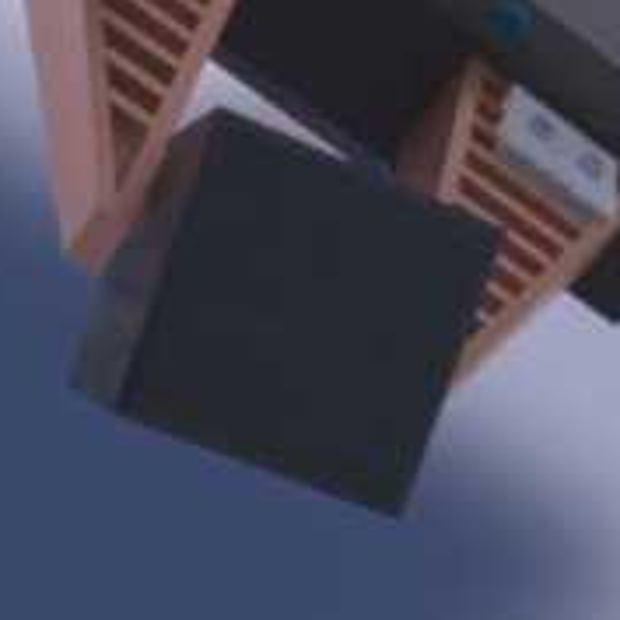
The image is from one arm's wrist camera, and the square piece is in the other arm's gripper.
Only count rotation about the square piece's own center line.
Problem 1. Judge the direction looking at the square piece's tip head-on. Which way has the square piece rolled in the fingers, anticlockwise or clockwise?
Anticlockwise
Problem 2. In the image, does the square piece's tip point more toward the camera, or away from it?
Toward
